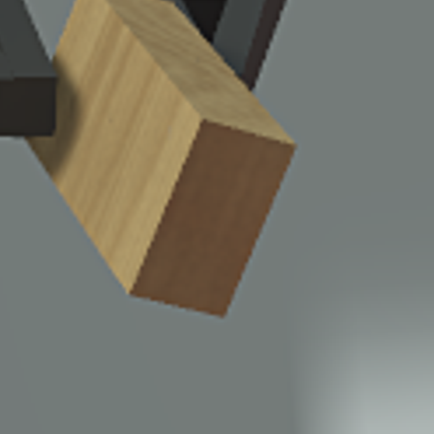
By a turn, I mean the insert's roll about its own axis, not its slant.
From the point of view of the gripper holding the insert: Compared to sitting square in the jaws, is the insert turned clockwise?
No
